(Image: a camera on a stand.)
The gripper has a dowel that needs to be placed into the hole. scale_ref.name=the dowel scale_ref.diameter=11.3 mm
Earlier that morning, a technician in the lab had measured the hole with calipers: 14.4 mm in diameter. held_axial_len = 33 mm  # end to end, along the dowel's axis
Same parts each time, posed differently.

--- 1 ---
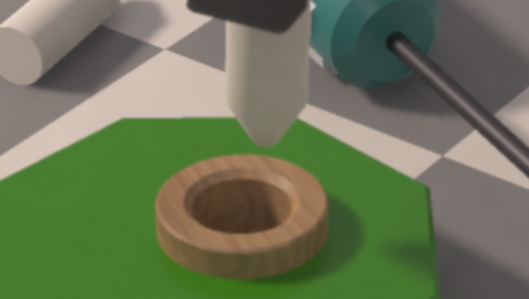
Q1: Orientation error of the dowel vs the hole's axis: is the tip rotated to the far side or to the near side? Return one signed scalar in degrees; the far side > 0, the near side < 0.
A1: 1
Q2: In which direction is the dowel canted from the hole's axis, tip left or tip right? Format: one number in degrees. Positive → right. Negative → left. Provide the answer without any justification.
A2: -2
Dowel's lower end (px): [265, 140]
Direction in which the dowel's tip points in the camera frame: [0.00, 0.85, 0.52]

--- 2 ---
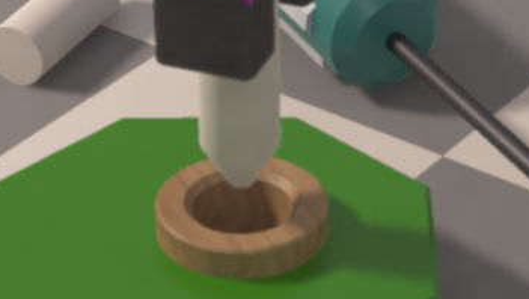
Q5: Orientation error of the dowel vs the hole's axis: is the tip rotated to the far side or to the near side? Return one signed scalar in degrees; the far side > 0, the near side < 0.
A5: 0
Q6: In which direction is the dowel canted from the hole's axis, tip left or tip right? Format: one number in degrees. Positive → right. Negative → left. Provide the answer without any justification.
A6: 0
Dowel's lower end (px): [241, 181]
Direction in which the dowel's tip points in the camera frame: [0.03, 0.86, 0.51]

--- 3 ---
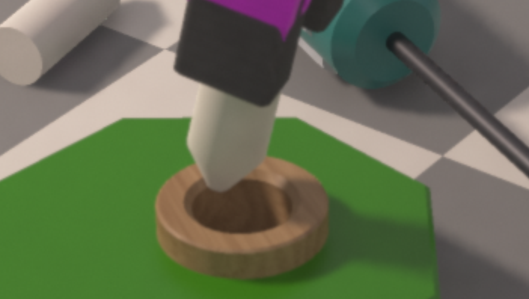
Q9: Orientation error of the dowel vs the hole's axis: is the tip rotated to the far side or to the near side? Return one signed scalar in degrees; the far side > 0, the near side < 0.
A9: 5
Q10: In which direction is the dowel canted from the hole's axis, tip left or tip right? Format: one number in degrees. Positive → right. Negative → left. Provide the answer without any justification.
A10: -12
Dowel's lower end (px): [218, 183]
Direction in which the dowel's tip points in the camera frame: [-0.17, 0.80, 0.58]

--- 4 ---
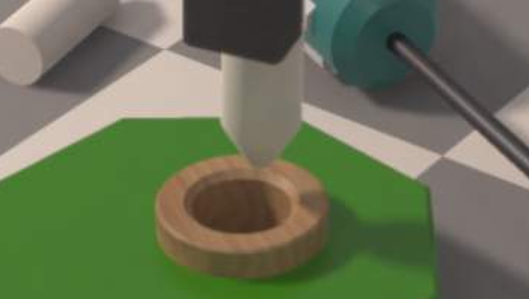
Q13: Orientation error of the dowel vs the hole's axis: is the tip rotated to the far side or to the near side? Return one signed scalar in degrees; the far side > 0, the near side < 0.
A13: 1
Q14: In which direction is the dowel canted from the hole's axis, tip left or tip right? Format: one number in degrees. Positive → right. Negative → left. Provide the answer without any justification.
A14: -2
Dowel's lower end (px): [260, 161]
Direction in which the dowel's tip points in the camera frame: [0.00, 0.84, 0.54]

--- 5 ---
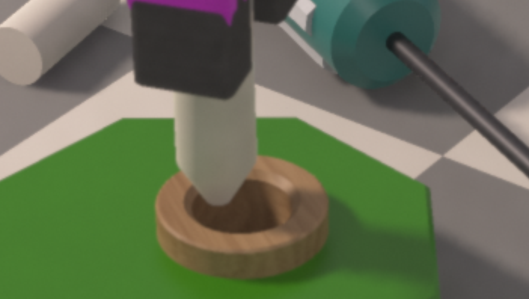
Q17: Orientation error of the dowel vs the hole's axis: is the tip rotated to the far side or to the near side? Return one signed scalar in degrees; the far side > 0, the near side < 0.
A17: 0
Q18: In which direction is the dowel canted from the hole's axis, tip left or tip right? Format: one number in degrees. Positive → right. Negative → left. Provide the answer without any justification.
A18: 0
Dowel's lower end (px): [218, 198]
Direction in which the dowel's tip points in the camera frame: [0.04, 0.86, 0.51]

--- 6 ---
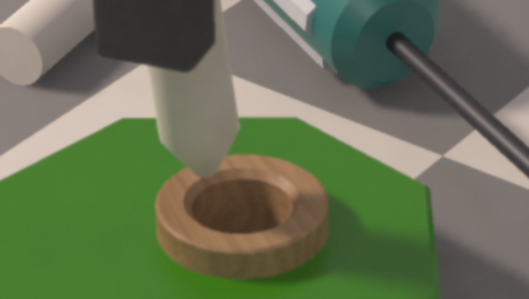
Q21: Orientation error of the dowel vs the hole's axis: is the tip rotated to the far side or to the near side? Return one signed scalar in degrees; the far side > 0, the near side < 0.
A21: 1
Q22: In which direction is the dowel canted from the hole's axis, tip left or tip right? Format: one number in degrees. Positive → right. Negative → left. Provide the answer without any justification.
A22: 6
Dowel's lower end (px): [205, 170]
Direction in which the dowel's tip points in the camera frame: [0.14, 0.84, 0.52]

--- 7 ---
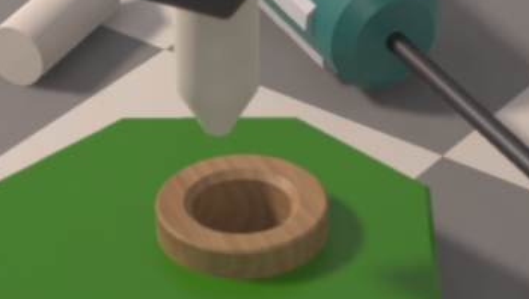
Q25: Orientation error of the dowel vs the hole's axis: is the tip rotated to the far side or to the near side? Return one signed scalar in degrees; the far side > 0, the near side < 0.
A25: -2
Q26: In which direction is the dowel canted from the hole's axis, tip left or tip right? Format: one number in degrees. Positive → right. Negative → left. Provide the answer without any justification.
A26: -1
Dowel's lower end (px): [217, 129]
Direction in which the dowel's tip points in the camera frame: [0.02, 0.87, 0.48]

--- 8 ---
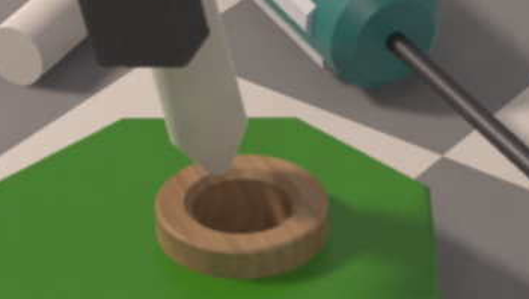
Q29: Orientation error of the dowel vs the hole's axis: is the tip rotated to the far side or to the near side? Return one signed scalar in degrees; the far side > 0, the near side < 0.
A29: -1
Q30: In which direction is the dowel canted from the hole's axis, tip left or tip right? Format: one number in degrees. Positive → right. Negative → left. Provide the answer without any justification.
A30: 12
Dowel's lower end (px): [219, 168]
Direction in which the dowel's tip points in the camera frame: [0.23, 0.85, 0.48]
